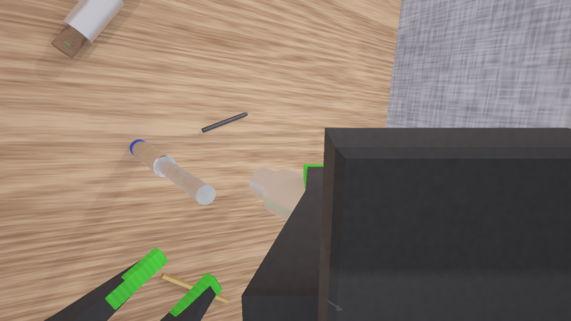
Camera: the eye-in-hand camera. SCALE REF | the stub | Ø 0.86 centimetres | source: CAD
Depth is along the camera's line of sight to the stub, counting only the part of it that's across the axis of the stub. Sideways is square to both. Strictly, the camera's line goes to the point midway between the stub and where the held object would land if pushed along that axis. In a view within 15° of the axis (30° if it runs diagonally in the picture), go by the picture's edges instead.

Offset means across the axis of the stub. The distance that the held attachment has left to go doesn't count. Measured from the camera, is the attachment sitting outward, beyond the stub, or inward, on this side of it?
Outward
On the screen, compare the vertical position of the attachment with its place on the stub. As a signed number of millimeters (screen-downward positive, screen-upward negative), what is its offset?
-16.3 mm
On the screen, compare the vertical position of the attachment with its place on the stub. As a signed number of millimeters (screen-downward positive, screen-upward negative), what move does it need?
+16.3 mm
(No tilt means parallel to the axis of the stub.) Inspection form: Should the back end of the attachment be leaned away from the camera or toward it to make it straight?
The back end should be leaned 8° toward the camera.
